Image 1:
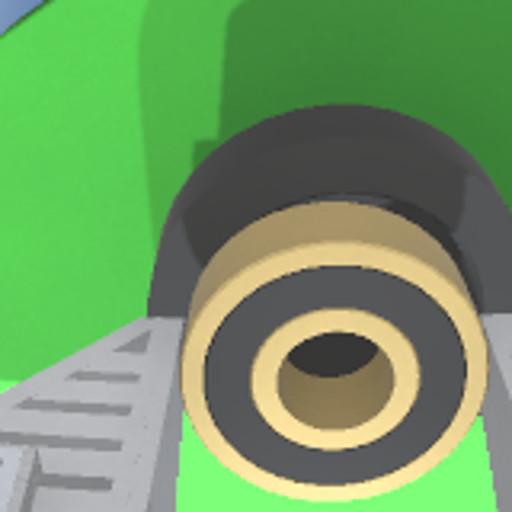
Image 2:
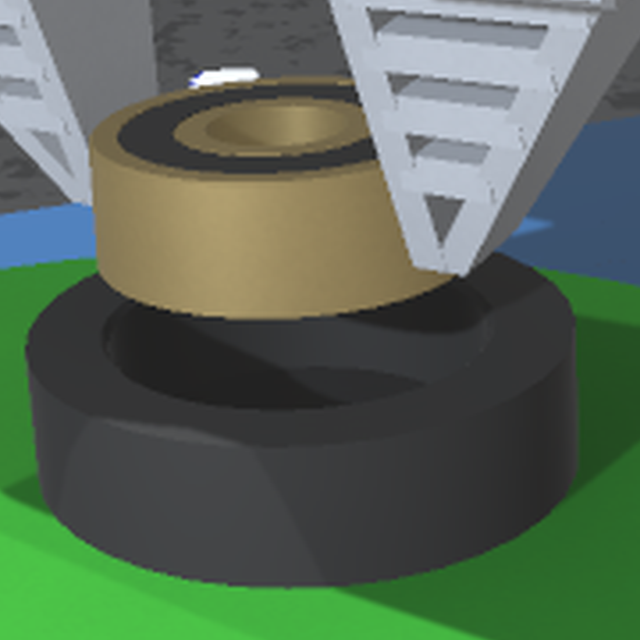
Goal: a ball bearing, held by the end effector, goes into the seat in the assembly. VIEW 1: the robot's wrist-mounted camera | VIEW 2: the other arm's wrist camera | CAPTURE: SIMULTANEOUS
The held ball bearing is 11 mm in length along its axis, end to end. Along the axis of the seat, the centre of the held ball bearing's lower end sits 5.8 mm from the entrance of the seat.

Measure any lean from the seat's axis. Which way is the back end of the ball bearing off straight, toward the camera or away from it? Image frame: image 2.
Away from the camera, by 2.4°.

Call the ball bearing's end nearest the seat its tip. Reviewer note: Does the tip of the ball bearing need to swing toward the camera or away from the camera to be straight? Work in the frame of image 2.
The tip needs to swing 2.4° away from the camera.

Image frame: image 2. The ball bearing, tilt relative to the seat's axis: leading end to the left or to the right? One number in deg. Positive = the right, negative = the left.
-0.6

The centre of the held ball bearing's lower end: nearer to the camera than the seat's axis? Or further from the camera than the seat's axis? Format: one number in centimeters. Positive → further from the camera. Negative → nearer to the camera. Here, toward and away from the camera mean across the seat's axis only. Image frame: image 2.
0.26

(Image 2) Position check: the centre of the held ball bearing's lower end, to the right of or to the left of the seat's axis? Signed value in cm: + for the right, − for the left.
-0.06
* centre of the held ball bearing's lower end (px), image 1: (330, 332)
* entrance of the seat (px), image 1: (344, 319)
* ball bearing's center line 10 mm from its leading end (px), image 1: (335, 376)
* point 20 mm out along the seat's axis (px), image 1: (360, 414)
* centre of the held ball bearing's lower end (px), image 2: (283, 251)
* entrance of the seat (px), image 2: (295, 325)
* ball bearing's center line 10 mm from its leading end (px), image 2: (277, 140)
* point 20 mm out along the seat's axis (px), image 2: (281, 103)
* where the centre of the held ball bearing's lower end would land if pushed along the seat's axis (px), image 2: (287, 313)
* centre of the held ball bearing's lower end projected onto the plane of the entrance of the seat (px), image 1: (327, 308)

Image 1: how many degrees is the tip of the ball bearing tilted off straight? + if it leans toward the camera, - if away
-2.4°

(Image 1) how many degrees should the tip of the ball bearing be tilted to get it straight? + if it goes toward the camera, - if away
+2.4°
